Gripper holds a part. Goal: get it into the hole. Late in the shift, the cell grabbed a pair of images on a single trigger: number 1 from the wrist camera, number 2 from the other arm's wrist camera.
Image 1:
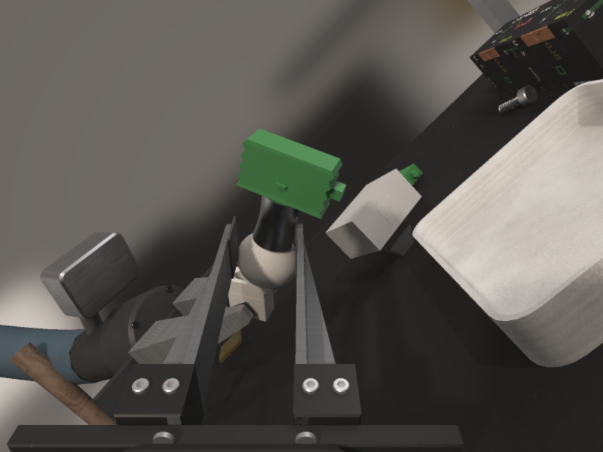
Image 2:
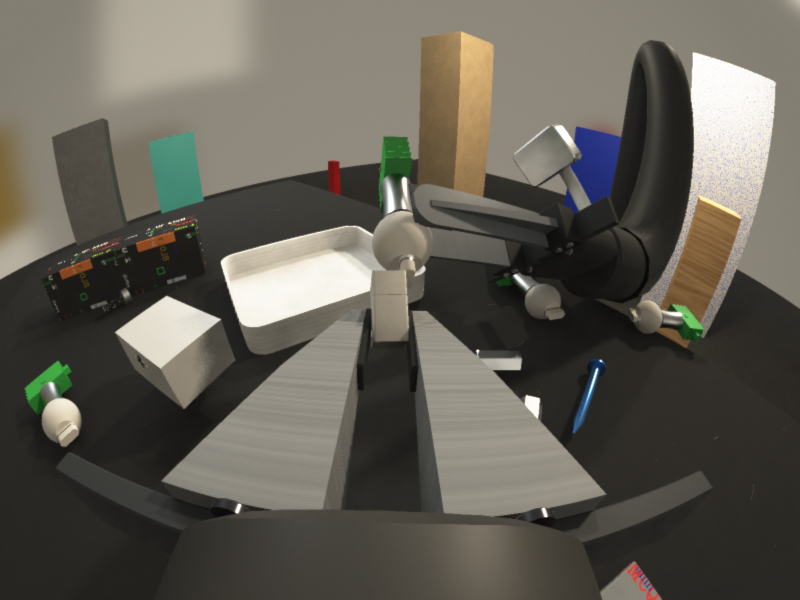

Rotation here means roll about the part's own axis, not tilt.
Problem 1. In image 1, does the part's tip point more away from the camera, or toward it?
Away
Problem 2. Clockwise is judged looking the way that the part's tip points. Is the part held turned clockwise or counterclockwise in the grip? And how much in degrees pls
Clockwise, 20 degrees
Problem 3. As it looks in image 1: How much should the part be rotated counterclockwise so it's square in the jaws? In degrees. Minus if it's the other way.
20
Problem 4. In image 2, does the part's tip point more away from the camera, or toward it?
Toward
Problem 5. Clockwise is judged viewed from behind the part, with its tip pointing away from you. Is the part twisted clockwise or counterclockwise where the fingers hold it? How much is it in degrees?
Clockwise, 20 degrees
